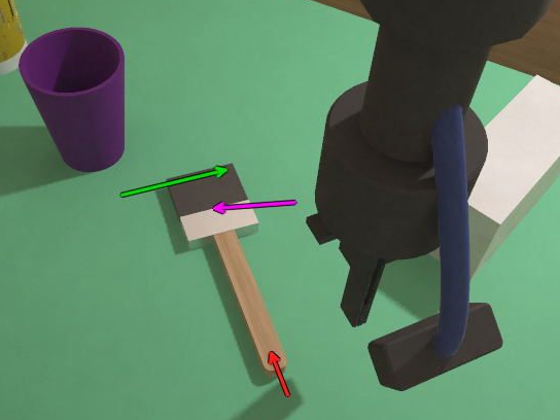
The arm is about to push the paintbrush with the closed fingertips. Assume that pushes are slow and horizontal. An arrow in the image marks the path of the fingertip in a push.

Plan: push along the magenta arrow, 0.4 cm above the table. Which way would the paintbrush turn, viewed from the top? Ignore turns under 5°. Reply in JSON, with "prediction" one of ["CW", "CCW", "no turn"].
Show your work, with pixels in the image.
The push goes from [294, 202] to [214, 208].
In the image, it goes mostly left.
The center of mass is at [224, 238].
The push's line passes above the center of mass.
Pushing left, above the center of mass, turns it counterclockwise.
Answer: {"prediction": "CCW"}
